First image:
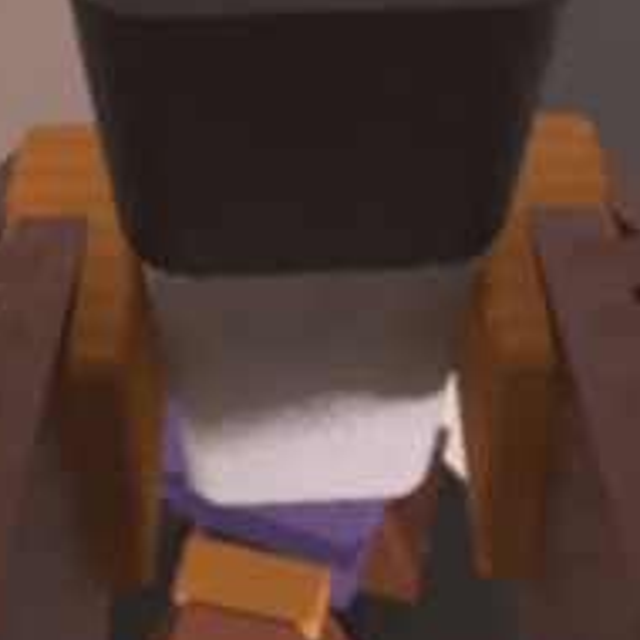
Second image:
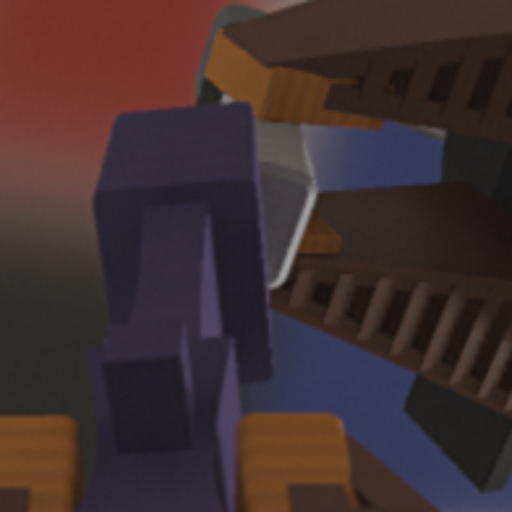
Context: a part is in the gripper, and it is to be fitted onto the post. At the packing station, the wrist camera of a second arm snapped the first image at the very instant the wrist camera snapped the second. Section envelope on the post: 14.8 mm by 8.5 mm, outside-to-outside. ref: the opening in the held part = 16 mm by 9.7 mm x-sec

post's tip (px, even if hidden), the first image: x=306, y=439
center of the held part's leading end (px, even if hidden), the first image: x=270, y=316
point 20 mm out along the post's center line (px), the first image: x=305, y=522
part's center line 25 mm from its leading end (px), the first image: x=275, y=422
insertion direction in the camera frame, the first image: [0.06, -0.38, -0.92]
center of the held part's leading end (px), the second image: x=192, y=197
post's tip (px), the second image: x=264, y=230
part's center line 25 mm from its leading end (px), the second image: x=184, y=304
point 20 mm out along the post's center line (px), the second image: x=278, y=318
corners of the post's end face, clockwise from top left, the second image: x=254, y=170, x=312, y=186, x=274, y=288, x=219, y=273
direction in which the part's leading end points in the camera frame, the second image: [0.00, -0.62, 0.78]
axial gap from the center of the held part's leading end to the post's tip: 1 mm
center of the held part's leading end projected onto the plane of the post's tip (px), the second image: x=192, y=195
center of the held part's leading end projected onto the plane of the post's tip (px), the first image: x=270, y=312
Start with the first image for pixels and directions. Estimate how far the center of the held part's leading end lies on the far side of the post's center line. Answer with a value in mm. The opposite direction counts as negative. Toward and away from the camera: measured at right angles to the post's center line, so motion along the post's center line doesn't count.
+9
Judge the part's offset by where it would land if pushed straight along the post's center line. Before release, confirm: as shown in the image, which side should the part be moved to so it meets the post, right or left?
Right
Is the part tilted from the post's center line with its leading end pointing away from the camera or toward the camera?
toward
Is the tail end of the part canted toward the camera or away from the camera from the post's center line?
away
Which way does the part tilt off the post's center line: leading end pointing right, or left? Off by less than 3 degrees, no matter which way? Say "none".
none
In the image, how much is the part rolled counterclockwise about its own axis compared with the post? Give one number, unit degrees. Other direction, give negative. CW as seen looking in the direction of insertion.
+22
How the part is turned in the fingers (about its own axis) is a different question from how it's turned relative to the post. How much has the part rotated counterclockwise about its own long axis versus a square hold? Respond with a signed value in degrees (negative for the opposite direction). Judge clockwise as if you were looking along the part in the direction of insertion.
+7
